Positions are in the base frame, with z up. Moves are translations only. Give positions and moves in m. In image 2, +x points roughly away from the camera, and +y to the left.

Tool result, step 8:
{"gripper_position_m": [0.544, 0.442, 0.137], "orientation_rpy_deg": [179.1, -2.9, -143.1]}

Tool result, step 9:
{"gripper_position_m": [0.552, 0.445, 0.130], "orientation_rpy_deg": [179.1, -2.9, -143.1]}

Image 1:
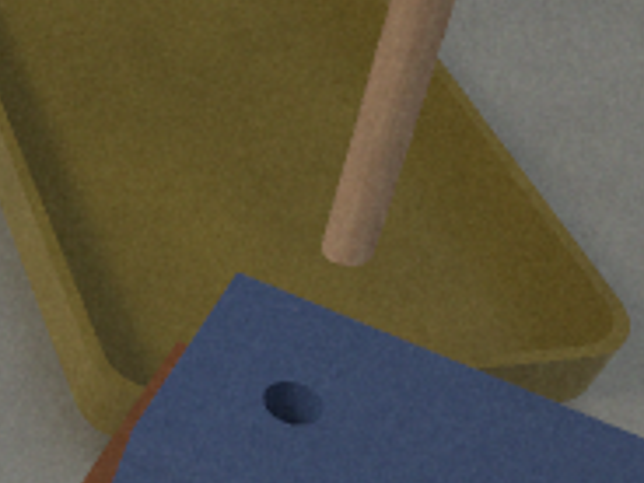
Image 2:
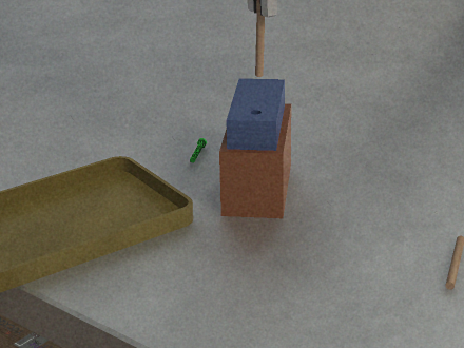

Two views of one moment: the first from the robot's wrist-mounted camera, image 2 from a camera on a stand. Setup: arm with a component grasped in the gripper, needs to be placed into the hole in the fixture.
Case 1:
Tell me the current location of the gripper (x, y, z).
[0.552, 0.445, 0.130]
